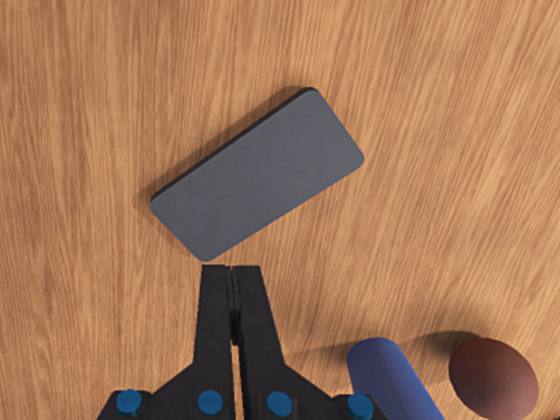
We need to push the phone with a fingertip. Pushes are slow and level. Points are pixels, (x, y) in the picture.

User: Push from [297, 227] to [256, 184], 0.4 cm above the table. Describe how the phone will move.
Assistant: It slides along with almost no turn.
